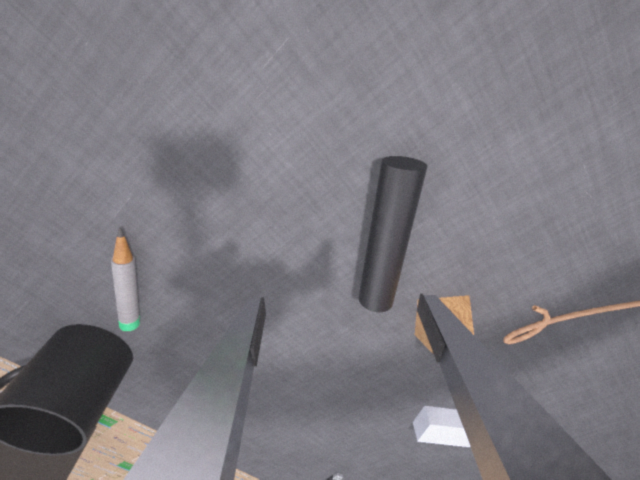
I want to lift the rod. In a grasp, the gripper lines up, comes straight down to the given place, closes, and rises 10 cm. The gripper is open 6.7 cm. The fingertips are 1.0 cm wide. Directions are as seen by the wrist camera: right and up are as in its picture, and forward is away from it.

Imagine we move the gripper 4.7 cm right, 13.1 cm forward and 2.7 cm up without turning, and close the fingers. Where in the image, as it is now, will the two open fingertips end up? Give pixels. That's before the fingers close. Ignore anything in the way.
[346, 241] and [424, 239]

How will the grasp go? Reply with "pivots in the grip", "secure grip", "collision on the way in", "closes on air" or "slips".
secure grip

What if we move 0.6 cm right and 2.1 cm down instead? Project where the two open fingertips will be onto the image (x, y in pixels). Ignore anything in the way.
[278, 354] and [430, 350]

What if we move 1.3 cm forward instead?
[269, 299] and [409, 296]

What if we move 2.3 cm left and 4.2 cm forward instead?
[238, 289] and [355, 287]

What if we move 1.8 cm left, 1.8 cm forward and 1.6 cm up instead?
[234, 265] and [369, 263]
